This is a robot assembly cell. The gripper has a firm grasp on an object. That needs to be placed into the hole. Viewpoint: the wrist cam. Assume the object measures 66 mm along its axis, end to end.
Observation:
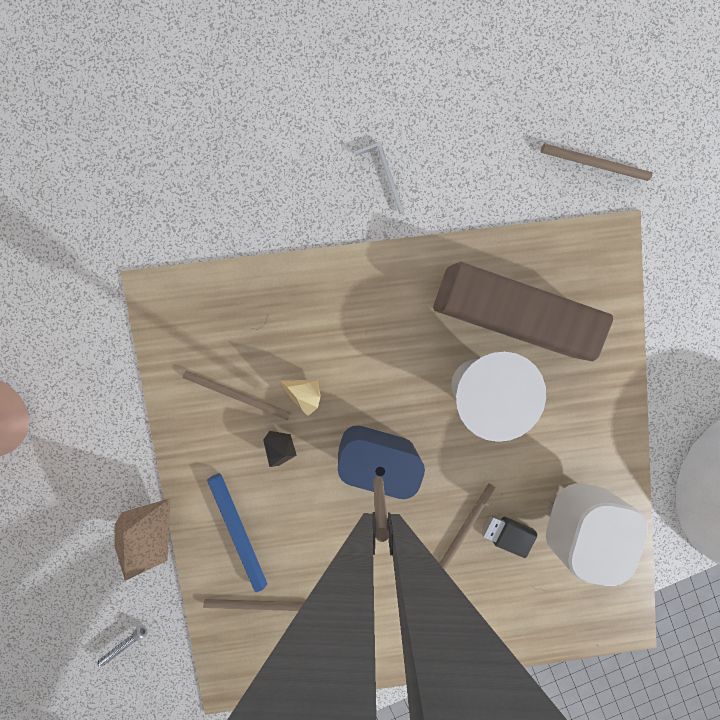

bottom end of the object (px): [378, 480]
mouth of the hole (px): [380, 471]
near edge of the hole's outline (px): [379, 466]
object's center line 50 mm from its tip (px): [380, 517]
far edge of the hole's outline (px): [381, 476]
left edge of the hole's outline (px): [375, 472]
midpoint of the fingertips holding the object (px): [381, 521]
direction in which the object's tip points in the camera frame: [0.03, 0.02, 1.00]
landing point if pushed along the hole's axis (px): [376, 469]
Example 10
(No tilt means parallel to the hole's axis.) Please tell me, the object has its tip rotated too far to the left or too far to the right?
Too far to the right.
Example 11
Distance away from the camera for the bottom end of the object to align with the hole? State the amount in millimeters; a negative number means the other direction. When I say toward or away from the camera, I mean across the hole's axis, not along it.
1.5
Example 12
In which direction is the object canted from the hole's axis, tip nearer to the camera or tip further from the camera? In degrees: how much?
further, 8°
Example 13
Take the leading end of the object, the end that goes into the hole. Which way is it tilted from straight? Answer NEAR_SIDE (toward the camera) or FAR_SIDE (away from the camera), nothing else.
FAR_SIDE
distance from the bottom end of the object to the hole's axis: 2.5 mm
